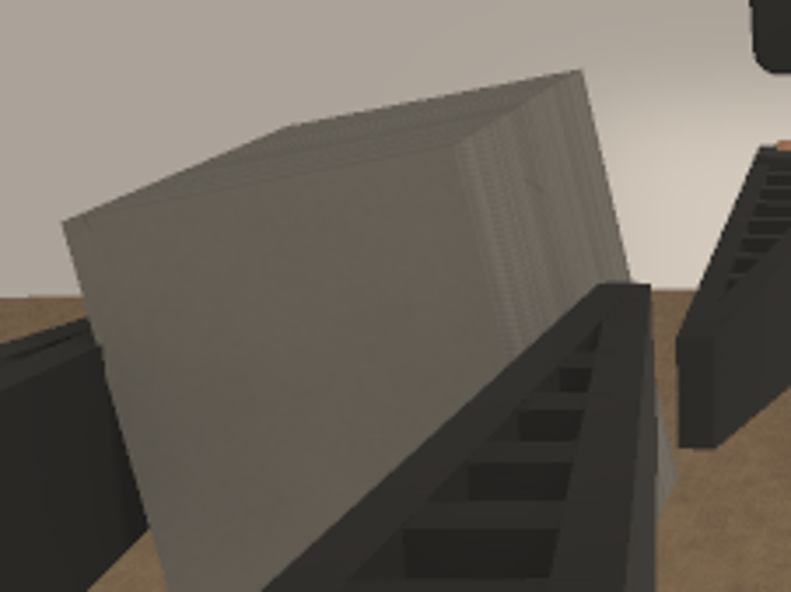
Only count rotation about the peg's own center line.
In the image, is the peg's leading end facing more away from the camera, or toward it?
away
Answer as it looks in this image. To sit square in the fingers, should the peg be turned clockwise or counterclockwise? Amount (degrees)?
clockwise, 10 degrees
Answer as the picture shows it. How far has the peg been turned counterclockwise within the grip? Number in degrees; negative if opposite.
10
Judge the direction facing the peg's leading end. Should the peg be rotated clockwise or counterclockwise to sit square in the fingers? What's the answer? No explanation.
counterclockwise
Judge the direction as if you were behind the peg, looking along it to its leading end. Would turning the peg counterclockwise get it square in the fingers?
no
